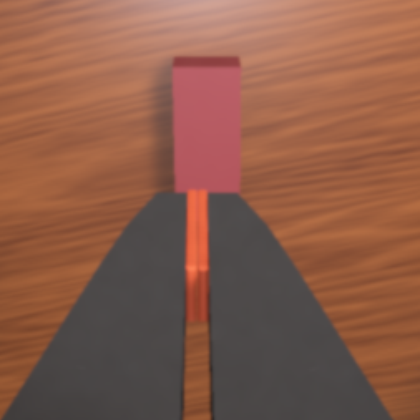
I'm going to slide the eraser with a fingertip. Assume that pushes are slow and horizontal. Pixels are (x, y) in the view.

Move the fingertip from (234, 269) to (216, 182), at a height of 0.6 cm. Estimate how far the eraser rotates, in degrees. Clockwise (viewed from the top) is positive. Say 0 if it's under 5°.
0
